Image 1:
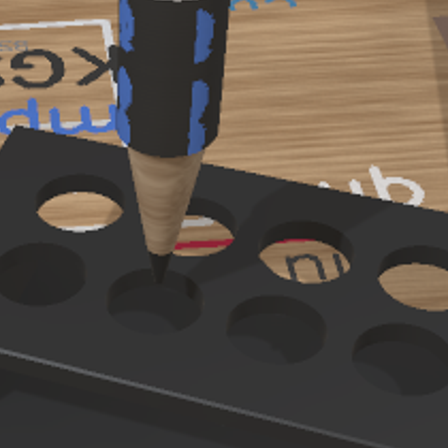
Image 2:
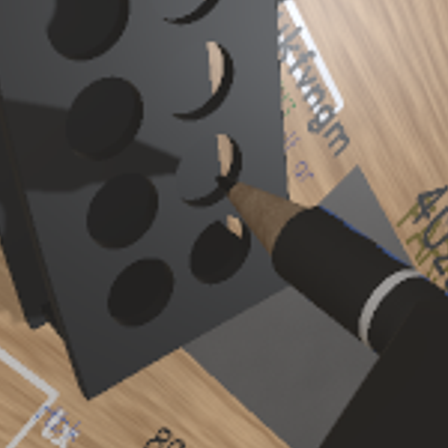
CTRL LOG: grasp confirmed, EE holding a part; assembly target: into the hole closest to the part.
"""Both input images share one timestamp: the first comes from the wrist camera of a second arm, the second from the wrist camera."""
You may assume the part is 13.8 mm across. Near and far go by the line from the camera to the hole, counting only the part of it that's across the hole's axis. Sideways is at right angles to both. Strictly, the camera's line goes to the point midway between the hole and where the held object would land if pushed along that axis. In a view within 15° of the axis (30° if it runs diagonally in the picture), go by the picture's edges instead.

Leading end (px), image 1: [158, 281]
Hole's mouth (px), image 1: [154, 300]
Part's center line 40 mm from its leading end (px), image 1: [172, 41]
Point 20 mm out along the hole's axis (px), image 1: [161, 194]
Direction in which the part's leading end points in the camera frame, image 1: [0.04, 0.65, 0.75]
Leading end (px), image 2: [218, 178]
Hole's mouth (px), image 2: [209, 171]
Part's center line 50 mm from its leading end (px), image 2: [395, 311]
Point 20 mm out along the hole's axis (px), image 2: [269, 216]
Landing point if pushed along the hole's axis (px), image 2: [208, 170]
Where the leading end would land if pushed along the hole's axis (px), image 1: [157, 299]
